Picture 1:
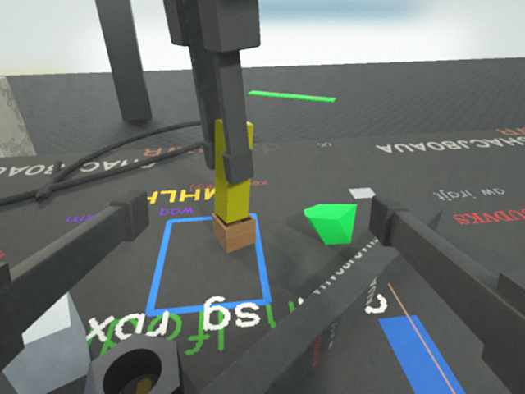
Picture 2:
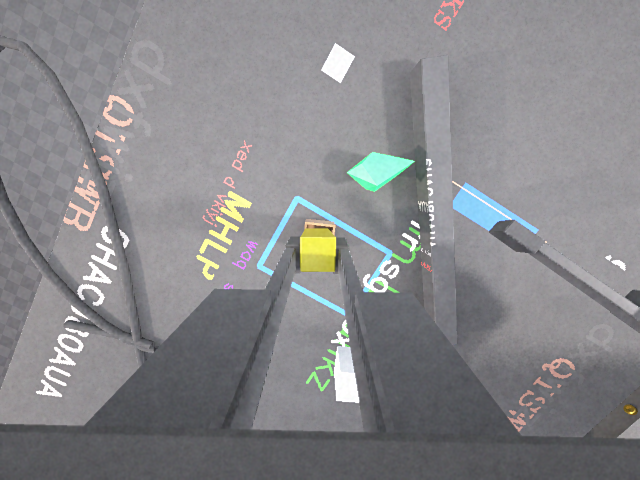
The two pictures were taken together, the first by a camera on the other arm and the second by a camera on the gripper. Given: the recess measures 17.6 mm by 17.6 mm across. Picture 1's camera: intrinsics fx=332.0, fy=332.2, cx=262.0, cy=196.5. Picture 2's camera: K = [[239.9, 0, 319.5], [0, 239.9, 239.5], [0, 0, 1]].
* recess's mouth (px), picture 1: (233, 216)
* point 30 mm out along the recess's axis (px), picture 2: (318, 249)
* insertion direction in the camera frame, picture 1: [0.02, 0.86, 0.51]
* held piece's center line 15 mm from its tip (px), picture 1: (231, 193)
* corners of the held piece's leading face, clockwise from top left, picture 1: (214, 212), (235, 206), (247, 217), (226, 223)
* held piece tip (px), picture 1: (231, 214)
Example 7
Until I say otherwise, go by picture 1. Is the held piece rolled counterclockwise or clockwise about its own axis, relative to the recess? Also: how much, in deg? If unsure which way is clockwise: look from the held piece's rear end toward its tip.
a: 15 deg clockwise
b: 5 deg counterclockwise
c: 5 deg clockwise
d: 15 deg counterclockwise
b
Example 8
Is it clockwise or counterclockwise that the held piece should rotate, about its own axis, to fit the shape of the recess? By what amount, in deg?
clockwise, 5 deg
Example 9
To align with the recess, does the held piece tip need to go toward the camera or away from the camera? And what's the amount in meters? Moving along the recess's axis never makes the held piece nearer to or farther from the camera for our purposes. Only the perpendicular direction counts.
toward, 0.0009 m
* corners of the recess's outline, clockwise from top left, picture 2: (307, 224), (333, 227), (330, 252), (304, 249)
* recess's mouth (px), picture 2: (318, 238)
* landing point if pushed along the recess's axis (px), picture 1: (231, 216)
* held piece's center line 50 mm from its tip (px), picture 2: (317, 251)
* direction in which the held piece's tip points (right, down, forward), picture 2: [-0.02, -0.11, 0.99]
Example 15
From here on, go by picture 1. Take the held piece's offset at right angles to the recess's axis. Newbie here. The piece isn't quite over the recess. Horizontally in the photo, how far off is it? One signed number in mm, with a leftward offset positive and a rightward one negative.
+1.2 mm
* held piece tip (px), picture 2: (316, 239)
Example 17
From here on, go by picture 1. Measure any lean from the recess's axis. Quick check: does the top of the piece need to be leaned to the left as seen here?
Yes.
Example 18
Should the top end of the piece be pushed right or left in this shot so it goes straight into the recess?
Left.
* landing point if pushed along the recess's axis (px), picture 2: (316, 239)
